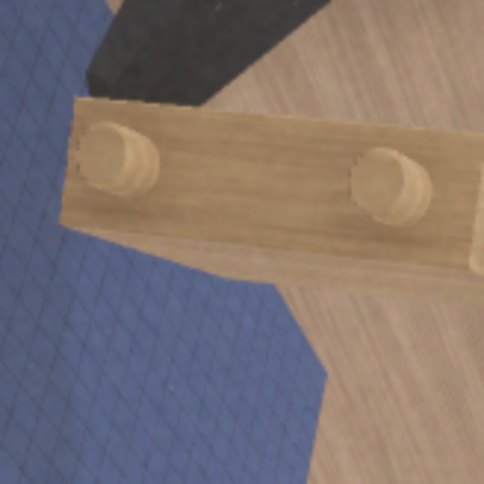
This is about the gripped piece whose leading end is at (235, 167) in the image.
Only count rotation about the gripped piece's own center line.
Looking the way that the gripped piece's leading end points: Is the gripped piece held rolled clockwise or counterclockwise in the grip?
clockwise
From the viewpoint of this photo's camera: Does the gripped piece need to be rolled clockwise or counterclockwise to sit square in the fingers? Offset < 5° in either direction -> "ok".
clockwise
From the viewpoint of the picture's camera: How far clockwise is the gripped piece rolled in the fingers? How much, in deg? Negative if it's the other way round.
-15
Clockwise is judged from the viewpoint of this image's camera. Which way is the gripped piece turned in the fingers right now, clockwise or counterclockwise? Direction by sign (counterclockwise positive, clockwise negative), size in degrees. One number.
15
